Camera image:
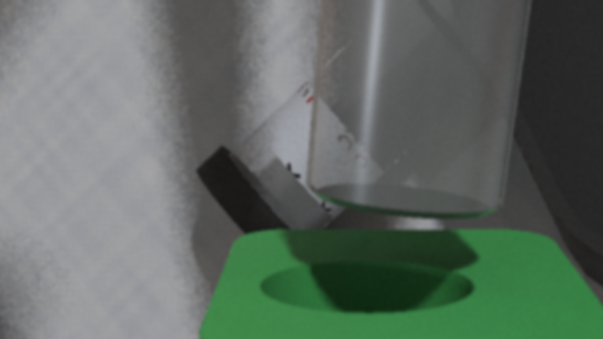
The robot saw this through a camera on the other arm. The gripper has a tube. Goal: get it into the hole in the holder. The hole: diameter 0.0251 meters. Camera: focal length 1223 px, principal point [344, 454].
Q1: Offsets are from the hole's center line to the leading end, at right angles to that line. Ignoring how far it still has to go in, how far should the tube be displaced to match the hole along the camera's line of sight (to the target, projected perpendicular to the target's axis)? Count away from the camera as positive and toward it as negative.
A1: -7.4 mm
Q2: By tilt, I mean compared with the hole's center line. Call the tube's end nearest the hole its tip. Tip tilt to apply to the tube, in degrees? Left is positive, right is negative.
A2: -5.2°
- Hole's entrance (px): [367, 284]
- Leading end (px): [403, 200]
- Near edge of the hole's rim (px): [365, 313]
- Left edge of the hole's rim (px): [260, 283]
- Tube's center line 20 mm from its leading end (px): [422, 24]
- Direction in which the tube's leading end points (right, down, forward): [-0.09, 0.92, 0.37]
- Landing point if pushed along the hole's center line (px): [402, 270]
